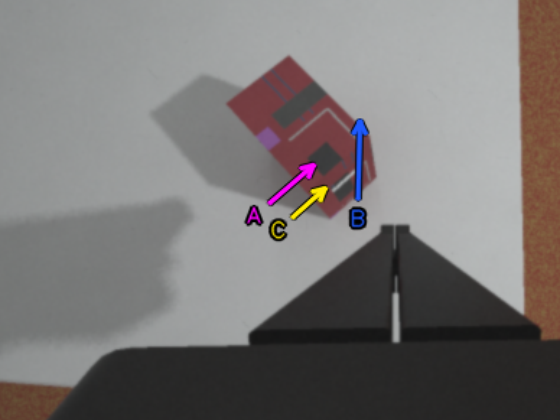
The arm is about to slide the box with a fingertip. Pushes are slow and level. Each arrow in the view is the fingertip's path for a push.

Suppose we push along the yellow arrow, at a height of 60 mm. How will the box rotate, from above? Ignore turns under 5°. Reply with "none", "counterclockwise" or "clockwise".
counterclockwise
